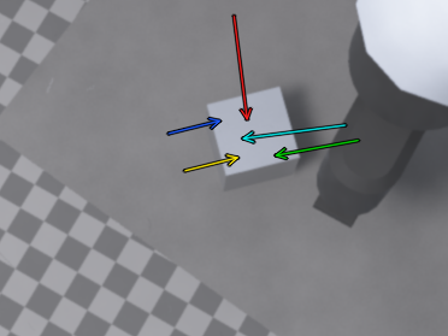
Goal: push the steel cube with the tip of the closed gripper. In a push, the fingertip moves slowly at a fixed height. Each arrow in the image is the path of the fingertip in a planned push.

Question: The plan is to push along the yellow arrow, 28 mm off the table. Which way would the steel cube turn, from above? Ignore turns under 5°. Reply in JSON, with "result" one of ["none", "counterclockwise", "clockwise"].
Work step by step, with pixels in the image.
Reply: The push goes from [184, 170] to [237, 157].
In the image, it goes mostly right.
The center of mass is at [250, 140]. Projected to the push's height, it's at [252, 134].
The push's line passes below the center of mass.
Pushing right, below the center of mass, turns it counterclockwise.
Answer: {"result": "counterclockwise"}
